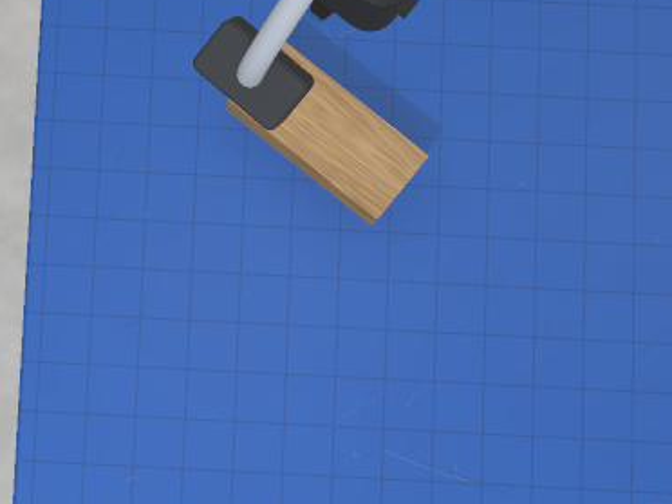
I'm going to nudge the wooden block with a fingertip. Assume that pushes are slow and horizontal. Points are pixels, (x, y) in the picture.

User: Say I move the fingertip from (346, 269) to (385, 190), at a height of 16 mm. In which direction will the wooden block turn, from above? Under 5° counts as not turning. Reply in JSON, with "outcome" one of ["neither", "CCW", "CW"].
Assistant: {"outcome": "CCW"}
